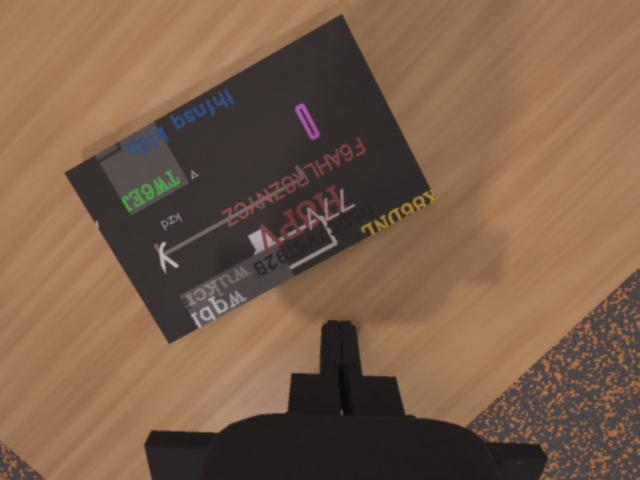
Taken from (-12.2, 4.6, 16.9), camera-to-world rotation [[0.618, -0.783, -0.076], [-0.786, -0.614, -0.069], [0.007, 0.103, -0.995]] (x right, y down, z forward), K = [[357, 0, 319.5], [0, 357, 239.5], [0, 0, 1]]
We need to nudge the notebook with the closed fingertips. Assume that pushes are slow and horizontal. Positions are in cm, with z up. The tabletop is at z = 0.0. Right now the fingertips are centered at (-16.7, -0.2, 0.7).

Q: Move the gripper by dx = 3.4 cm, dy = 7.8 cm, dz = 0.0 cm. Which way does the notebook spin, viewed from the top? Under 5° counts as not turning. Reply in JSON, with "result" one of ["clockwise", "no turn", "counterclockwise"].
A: {"result": "no turn"}

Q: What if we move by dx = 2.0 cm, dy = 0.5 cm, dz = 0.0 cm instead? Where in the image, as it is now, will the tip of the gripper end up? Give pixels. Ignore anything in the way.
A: (356, 302)
